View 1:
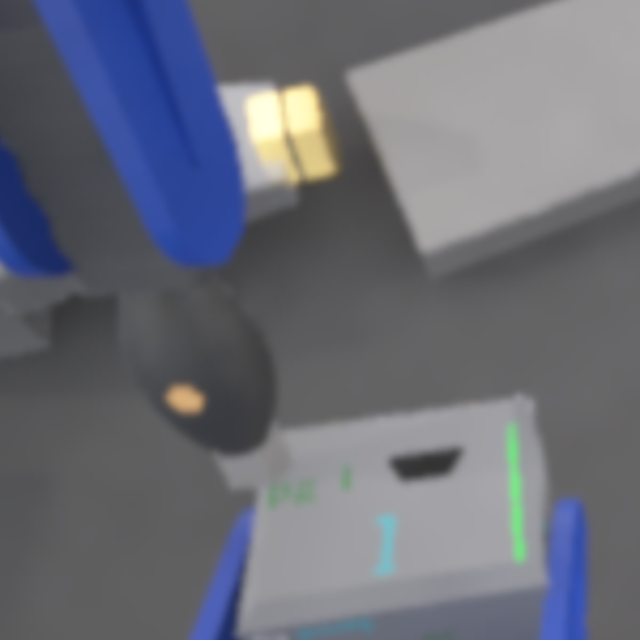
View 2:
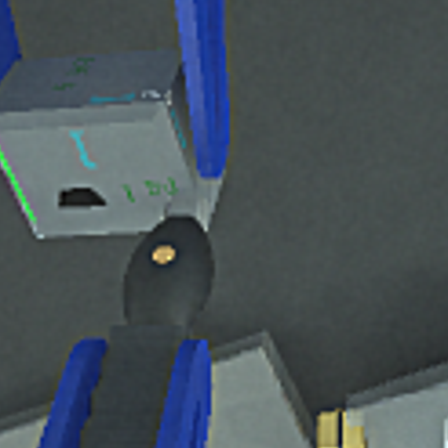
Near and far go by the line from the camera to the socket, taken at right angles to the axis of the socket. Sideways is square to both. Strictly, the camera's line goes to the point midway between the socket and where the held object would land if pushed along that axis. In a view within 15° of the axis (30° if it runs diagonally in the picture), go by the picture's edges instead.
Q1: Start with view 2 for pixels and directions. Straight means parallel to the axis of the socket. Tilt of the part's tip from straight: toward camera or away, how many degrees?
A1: Toward, 3°
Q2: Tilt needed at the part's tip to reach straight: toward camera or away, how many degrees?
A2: Away, 3°
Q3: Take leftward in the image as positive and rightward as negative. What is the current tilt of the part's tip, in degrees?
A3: 5°
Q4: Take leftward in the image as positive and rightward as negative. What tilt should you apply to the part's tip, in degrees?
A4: -5°
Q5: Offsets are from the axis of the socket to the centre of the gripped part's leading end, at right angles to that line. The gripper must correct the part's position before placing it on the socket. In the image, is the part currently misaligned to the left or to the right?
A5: To the right
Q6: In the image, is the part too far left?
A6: No
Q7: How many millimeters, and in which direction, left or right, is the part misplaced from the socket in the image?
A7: 14 mm, right
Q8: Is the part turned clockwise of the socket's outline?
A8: Yes.
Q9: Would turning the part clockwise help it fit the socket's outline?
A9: No.
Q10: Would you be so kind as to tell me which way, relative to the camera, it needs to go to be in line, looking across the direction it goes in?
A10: Away from the camera
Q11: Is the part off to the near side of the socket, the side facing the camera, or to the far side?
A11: near
